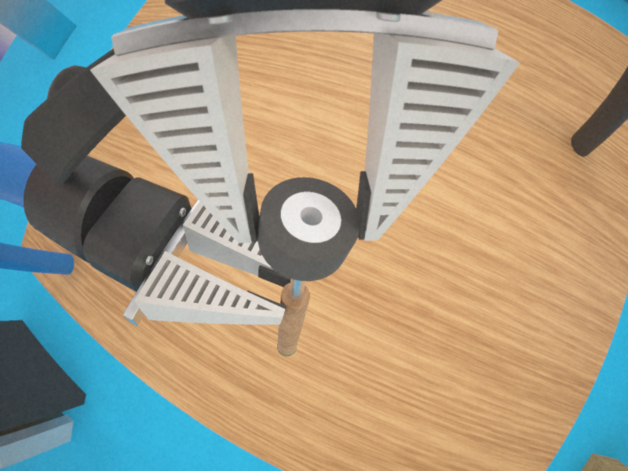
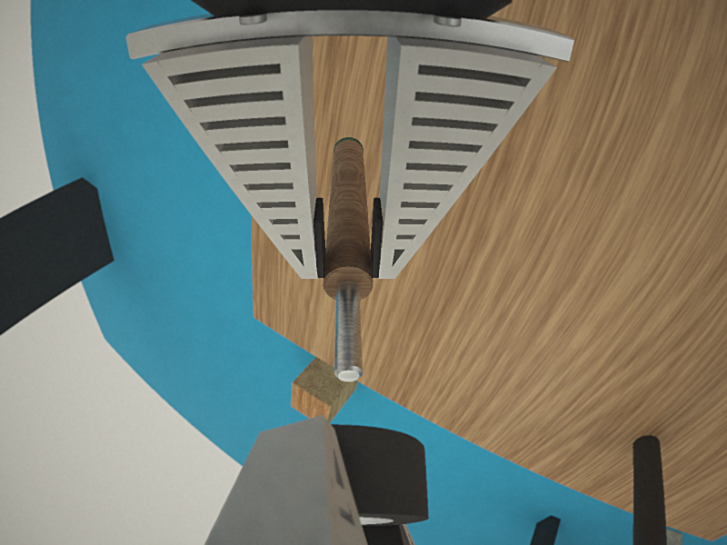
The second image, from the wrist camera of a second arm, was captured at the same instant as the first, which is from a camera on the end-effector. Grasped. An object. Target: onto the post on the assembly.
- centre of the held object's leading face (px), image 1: x=303, y=240
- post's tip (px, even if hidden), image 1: x=300, y=263
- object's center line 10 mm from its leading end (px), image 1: x=308, y=225
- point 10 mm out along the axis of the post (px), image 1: x=303, y=251
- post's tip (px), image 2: x=348, y=376
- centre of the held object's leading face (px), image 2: x=344, y=448
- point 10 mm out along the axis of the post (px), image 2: x=348, y=412
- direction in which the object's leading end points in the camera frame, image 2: [0.01, -0.74, 0.68]
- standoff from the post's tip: 19.0 mm
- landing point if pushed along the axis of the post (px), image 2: x=343, y=374
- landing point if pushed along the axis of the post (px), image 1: x=298, y=265
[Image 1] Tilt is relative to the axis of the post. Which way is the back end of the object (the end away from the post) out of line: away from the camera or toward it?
Toward it
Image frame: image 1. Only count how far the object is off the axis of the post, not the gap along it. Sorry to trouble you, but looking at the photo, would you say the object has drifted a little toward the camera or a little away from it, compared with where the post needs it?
toward
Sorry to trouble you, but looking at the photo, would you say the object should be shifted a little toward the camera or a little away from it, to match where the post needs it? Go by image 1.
away
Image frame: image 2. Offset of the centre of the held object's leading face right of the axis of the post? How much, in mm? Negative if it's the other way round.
-1.1
